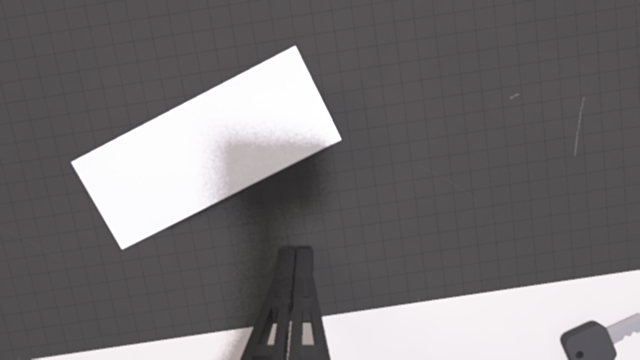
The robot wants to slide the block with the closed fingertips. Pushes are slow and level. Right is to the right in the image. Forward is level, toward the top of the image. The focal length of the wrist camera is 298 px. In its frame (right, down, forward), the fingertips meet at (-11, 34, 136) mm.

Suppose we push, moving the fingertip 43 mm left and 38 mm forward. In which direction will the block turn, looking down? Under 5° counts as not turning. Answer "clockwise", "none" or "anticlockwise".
clockwise
